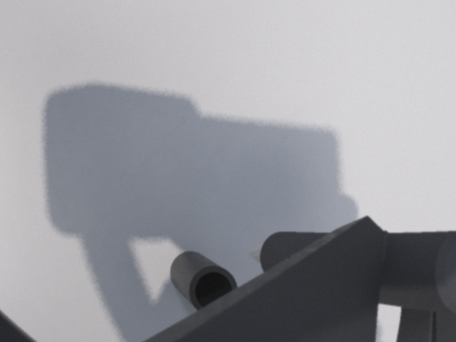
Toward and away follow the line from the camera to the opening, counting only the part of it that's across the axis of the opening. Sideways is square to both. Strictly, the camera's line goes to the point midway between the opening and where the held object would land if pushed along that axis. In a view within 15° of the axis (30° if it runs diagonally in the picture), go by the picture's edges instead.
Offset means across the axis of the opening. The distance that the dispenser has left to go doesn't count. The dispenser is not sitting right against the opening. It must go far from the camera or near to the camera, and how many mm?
Near to the camera, by 2.2 mm.
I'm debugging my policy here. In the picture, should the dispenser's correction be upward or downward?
Downward
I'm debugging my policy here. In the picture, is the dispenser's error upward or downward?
Upward
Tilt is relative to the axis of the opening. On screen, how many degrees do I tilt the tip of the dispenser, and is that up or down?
6°, up
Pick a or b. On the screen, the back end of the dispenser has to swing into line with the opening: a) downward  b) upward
a
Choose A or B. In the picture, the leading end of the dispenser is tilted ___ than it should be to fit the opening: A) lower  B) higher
A
